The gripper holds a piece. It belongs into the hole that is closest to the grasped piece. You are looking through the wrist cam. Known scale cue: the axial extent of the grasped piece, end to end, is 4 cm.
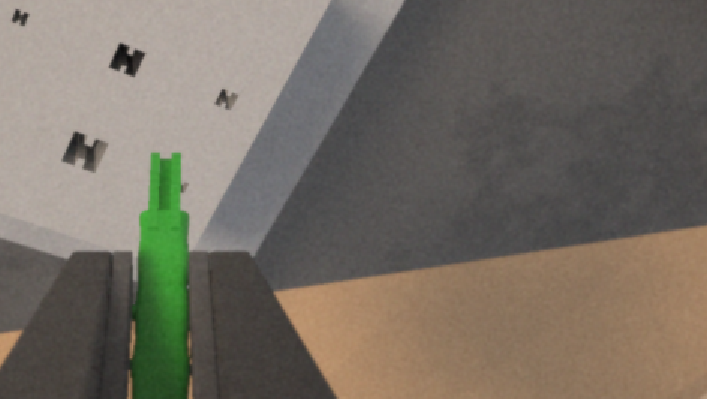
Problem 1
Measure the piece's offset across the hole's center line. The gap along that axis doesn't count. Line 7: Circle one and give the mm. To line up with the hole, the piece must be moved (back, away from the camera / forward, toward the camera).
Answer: Forward, toward the camera, 4.8 mm
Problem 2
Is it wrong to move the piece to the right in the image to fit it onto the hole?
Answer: Yes
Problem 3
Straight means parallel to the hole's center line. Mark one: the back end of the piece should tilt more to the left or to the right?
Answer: right
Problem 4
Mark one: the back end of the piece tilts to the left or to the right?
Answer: left
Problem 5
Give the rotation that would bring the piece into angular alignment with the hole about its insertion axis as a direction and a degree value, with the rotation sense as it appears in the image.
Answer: clockwise 25.0 deg
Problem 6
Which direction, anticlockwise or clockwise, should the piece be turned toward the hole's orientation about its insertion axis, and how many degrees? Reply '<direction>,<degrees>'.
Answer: clockwise,25.0
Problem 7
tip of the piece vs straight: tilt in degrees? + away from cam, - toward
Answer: -15.9°
